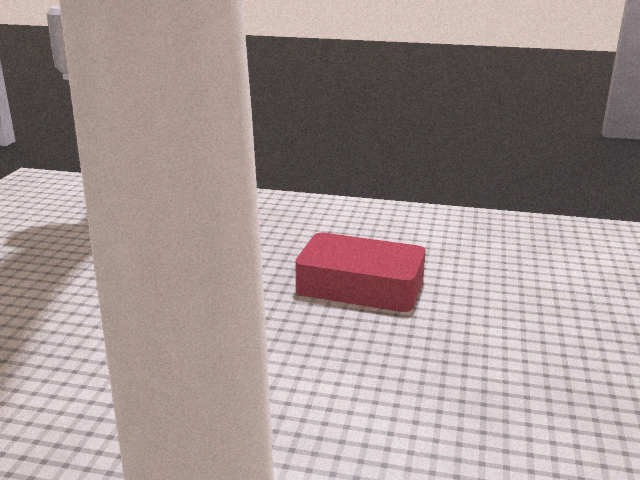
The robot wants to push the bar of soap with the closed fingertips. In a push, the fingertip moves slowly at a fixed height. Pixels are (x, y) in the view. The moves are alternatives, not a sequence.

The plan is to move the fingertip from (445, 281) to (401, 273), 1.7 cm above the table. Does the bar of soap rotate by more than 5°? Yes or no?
No

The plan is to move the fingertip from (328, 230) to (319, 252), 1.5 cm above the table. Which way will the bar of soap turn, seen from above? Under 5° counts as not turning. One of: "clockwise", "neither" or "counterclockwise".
counterclockwise

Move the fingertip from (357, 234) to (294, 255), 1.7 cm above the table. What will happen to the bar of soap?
It slides, and turns counterclockwise by about 25° (seen from above).

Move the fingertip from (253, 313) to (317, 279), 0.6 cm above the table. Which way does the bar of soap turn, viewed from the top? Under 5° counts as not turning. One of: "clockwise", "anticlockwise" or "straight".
clockwise

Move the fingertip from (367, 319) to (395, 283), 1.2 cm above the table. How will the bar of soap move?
It slides, and turns counterclockwise by about 25° (seen from above).

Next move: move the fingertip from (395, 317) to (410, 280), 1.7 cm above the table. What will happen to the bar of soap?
It slides, and turns counterclockwise by about 20° (seen from above).

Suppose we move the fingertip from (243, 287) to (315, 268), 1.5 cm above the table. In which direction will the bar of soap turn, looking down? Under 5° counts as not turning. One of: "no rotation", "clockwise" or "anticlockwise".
clockwise

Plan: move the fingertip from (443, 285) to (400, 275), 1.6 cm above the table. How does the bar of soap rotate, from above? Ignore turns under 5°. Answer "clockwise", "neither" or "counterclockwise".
neither
